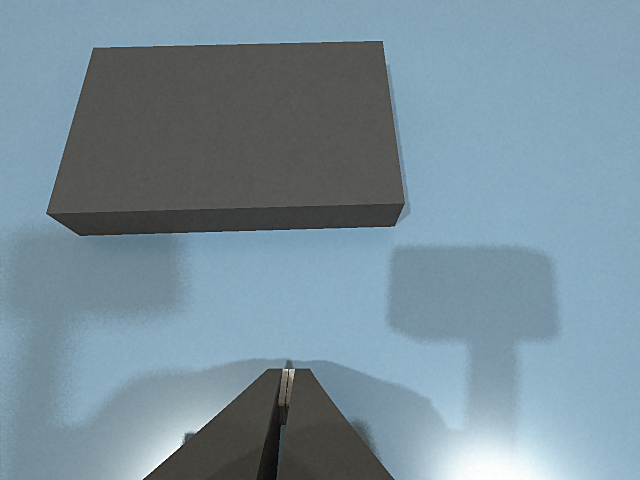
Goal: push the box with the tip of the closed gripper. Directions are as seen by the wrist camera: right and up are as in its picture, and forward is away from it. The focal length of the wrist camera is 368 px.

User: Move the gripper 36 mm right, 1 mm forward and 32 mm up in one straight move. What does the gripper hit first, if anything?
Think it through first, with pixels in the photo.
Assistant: Path of the gripper's tip: [289, 378] to [400, 280]
Height above the table: 12 mm to 23 mm
Nothing is in the way.
Answer: Nothing

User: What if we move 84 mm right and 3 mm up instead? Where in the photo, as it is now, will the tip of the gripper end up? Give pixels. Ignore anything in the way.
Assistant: [546, 369]

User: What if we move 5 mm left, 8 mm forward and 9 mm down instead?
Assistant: [275, 395]

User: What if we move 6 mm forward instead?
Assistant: [290, 370]

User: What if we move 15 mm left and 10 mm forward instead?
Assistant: [249, 367]
